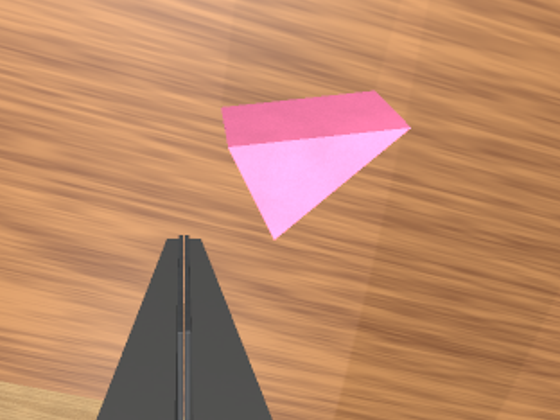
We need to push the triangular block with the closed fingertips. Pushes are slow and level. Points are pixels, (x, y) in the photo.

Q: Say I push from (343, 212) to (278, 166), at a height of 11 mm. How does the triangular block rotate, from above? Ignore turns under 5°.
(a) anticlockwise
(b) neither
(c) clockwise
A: c
